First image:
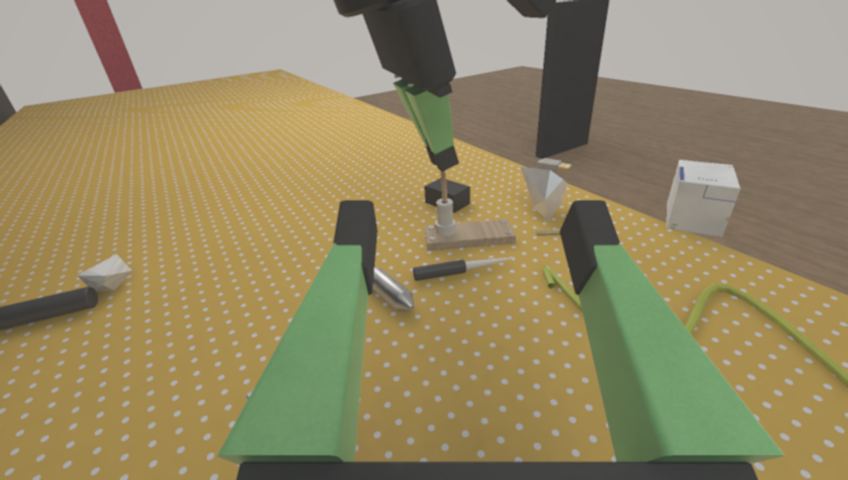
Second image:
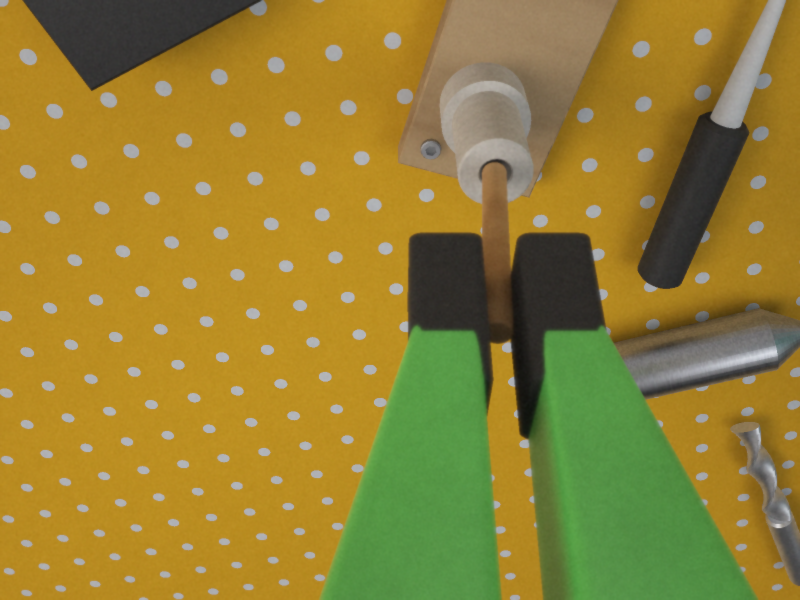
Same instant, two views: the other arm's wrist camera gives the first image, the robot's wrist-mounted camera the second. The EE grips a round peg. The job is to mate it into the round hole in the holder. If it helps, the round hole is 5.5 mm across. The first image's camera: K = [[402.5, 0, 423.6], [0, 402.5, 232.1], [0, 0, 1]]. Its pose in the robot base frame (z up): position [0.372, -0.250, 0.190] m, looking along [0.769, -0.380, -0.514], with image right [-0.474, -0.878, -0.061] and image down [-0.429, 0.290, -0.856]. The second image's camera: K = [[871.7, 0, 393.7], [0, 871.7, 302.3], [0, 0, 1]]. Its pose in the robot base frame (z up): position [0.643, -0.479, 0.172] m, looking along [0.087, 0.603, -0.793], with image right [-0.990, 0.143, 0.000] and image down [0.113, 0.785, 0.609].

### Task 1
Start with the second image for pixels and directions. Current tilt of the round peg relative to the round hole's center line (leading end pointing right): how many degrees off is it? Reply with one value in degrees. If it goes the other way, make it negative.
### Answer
4

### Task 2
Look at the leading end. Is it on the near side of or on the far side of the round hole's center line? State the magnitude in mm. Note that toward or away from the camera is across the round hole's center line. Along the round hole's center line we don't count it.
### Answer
0.6 mm to the near side

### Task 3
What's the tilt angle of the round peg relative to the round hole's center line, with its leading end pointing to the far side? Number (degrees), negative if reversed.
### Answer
1

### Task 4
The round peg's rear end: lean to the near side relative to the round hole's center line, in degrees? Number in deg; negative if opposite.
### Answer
1
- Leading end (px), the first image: (444, 201)
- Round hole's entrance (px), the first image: (444, 201)
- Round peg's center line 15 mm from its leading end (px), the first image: (443, 184)
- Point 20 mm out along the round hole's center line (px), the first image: (443, 179)
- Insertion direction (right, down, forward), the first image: [0.06, 0.86, 0.51]
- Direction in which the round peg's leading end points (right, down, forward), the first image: [0.08, 0.89, 0.45]
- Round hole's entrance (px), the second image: (495, 174)
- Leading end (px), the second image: (494, 172)
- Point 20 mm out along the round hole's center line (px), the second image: (507, 236)
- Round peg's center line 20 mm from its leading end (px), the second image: (495, 234)
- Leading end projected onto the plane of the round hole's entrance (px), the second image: (494, 171)
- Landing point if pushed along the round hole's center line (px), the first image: (444, 201)
